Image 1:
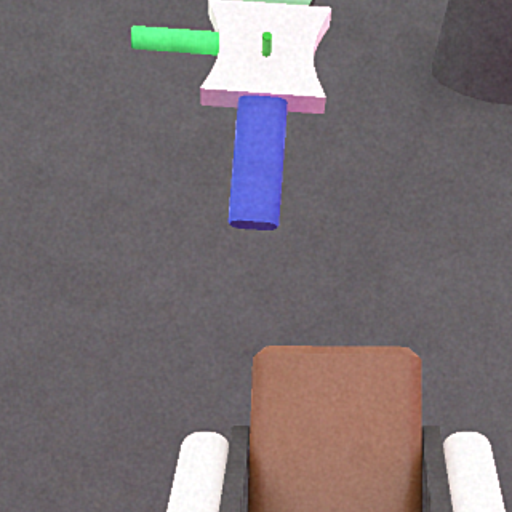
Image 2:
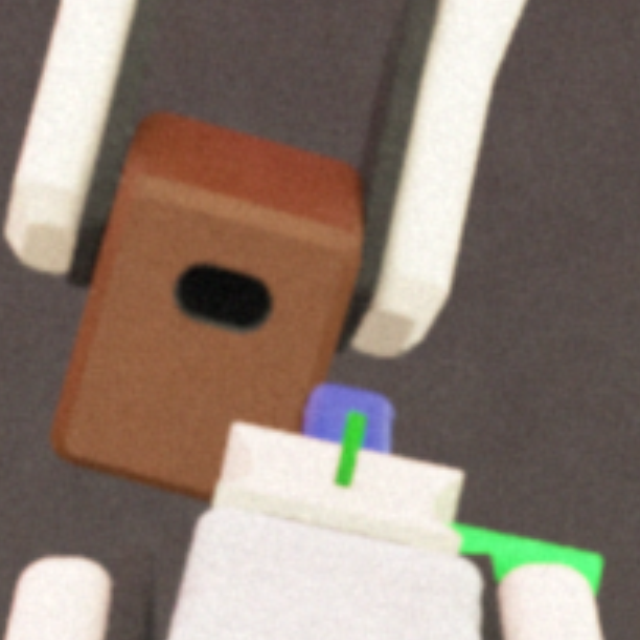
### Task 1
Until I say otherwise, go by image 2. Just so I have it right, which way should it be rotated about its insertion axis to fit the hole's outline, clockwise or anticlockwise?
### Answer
Clockwise
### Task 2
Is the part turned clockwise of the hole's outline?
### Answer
No.
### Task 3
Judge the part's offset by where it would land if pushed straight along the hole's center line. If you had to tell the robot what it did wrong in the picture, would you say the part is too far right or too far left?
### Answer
I'd say it's too far right.
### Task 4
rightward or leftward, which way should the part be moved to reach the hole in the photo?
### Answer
leftward
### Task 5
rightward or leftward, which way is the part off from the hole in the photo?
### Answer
rightward
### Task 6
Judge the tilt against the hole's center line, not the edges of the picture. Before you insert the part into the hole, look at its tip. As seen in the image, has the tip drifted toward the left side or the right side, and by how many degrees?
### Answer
The right side, 2 degrees
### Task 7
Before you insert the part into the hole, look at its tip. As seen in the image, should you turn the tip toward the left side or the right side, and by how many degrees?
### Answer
The left side, 2 degrees
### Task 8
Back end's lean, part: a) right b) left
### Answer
b
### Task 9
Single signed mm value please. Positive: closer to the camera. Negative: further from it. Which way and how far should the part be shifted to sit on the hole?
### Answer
1.7
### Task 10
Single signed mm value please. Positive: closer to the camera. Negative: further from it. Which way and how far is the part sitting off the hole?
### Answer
-1.7
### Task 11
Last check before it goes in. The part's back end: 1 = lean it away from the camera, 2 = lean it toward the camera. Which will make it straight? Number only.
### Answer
1
